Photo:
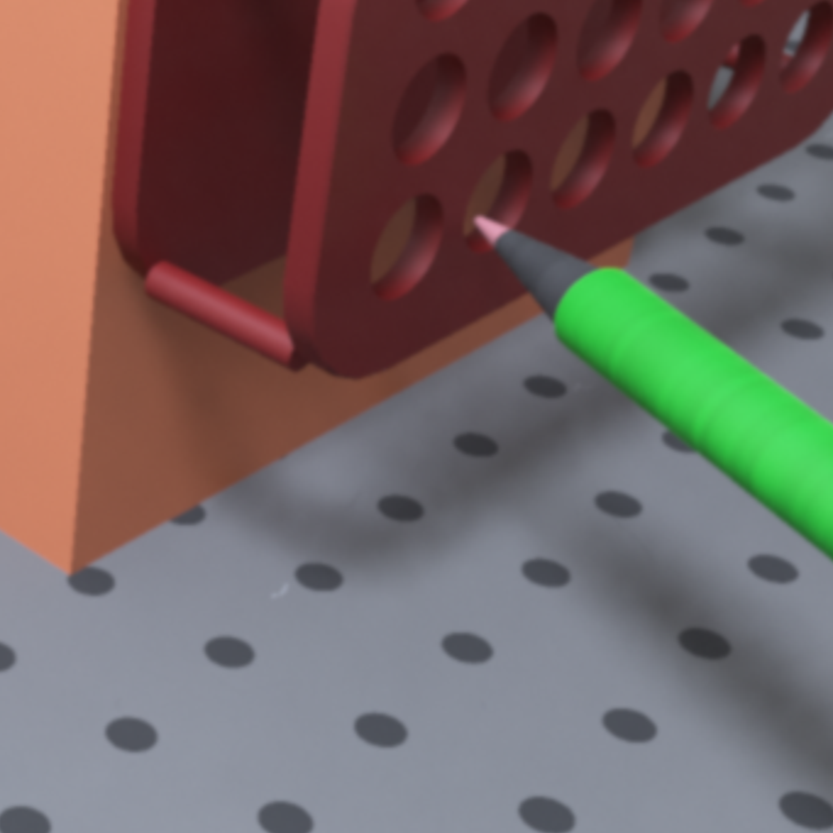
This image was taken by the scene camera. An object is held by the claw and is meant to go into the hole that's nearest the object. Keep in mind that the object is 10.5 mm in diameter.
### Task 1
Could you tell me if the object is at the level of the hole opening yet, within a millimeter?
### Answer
yes

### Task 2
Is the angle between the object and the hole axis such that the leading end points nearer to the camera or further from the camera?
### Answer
further

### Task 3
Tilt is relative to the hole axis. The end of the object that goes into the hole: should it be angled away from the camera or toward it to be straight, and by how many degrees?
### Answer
Toward the camera, 17.4°
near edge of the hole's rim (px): (474, 190)
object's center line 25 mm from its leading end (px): (611, 322)

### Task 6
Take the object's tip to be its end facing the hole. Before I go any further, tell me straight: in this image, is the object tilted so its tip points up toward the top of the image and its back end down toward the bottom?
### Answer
Yes

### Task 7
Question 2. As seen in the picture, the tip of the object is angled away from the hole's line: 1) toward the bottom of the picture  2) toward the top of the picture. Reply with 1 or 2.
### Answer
2
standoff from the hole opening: 0.3 mm

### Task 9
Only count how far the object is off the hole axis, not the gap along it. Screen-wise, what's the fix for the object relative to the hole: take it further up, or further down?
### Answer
Take it further up on the screen.

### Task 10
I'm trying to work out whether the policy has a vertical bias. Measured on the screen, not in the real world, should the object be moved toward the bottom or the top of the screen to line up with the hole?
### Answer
Top
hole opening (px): (498, 201)

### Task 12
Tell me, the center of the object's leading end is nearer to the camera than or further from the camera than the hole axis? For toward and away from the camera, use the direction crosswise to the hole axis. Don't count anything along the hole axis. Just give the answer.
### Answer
nearer

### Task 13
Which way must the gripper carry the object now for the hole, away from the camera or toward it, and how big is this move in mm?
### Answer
Away from the camera, 3.2 mm.
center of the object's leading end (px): (478, 220)
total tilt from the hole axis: 20.2°
